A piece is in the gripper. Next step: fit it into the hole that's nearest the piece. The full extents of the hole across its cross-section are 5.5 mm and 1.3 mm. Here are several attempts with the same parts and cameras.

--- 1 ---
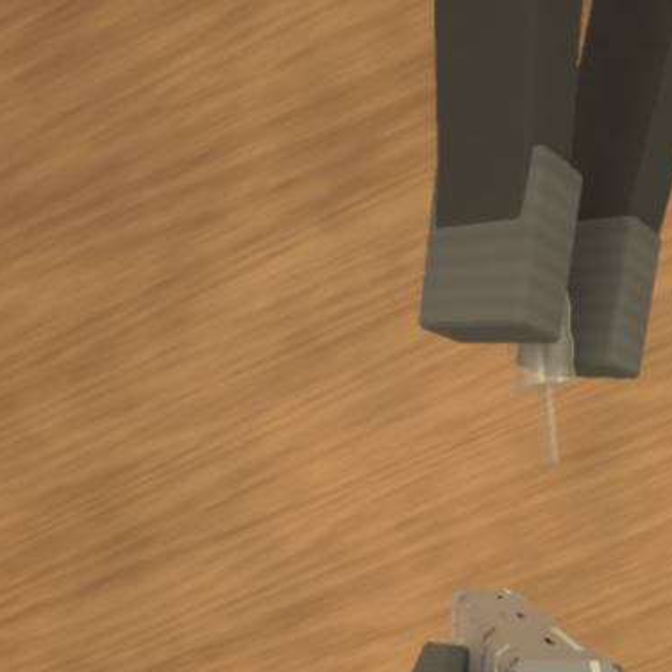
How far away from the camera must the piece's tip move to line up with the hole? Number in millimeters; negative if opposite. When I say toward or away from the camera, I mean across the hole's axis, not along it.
2.5
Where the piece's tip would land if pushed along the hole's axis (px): x=537, y=643
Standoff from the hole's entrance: 28.4 mm

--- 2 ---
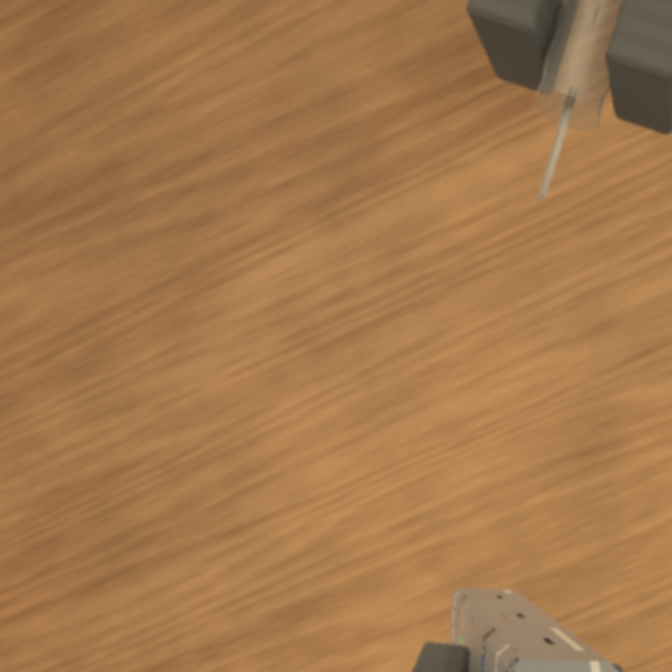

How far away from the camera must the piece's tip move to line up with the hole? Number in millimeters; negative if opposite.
1.8
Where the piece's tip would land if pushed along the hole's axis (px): x=510, y=640
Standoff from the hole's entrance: 66.2 mm
